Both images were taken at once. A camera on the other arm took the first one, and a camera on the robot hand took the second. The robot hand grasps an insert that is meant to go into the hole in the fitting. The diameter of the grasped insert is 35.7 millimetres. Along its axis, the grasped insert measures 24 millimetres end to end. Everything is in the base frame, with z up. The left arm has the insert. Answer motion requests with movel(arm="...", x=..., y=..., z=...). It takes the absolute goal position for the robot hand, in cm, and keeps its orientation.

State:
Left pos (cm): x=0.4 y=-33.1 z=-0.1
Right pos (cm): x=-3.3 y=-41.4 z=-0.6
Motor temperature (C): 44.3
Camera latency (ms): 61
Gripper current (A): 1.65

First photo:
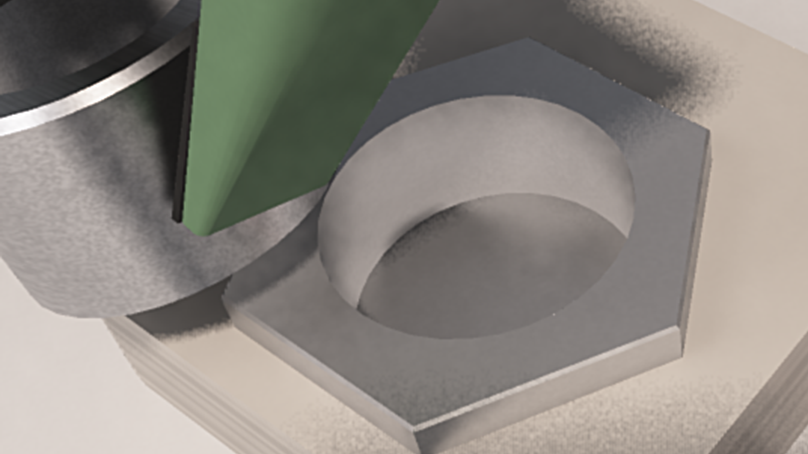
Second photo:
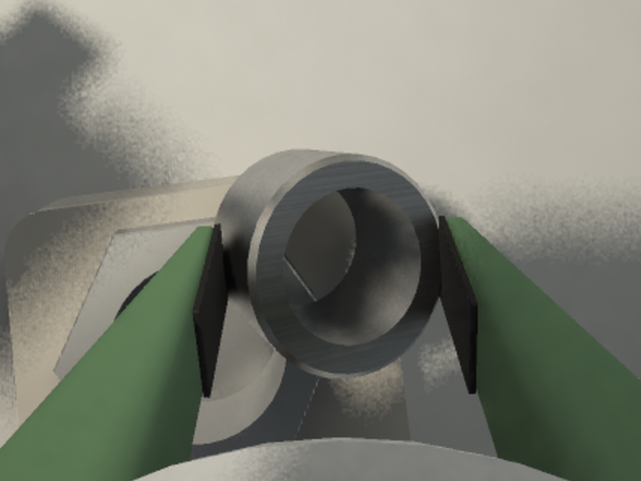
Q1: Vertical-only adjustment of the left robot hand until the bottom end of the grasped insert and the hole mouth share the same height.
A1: movel(arm="left", x=0.4, y=-33.1, z=-0.7)
